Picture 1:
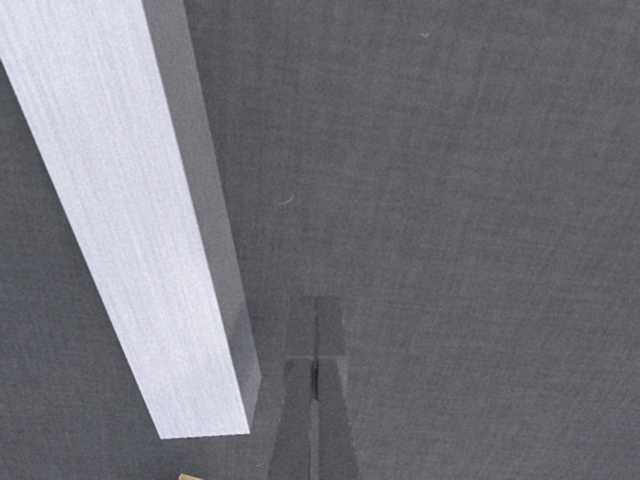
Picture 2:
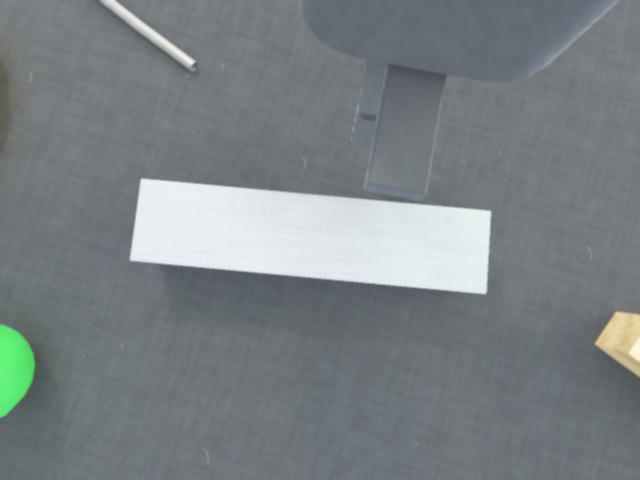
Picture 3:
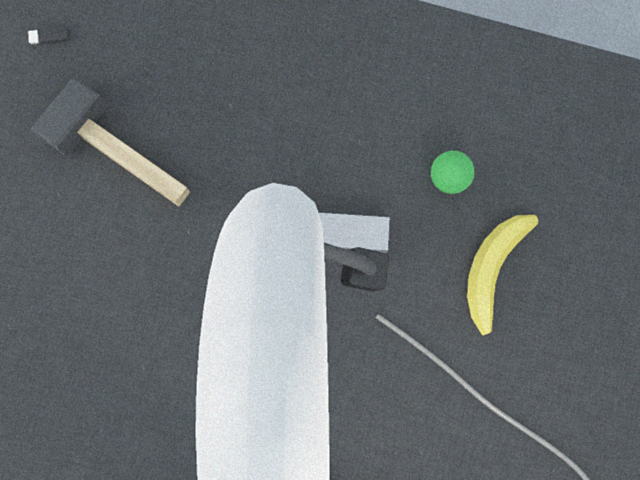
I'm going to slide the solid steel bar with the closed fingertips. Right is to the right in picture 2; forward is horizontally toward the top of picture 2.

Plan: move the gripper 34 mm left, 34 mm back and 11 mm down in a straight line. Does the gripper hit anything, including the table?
Yes.
